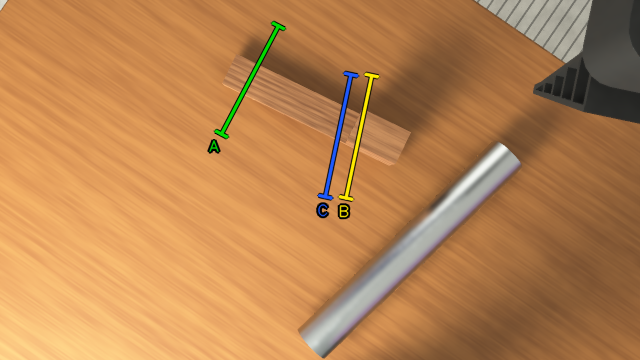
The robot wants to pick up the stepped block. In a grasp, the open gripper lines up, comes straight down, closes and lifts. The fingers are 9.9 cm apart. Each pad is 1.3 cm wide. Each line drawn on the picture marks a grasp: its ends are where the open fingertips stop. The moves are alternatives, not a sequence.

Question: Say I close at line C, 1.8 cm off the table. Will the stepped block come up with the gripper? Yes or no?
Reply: No

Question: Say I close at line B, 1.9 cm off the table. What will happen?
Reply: It's held firmly, and lifts cleanly.

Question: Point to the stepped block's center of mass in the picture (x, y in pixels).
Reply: (342, 122)
